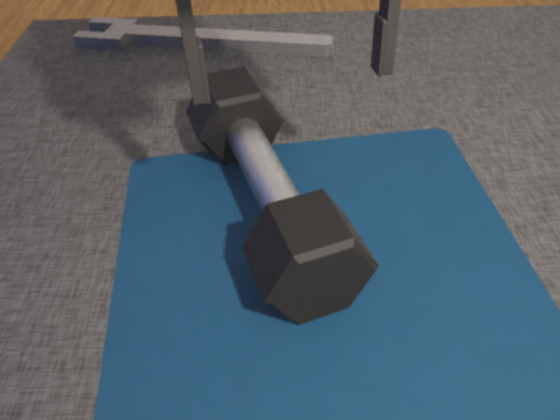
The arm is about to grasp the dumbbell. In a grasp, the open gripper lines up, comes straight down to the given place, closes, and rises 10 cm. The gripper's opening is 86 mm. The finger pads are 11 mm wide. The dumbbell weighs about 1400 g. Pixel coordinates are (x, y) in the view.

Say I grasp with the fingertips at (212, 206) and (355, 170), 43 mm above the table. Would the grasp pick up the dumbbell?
No
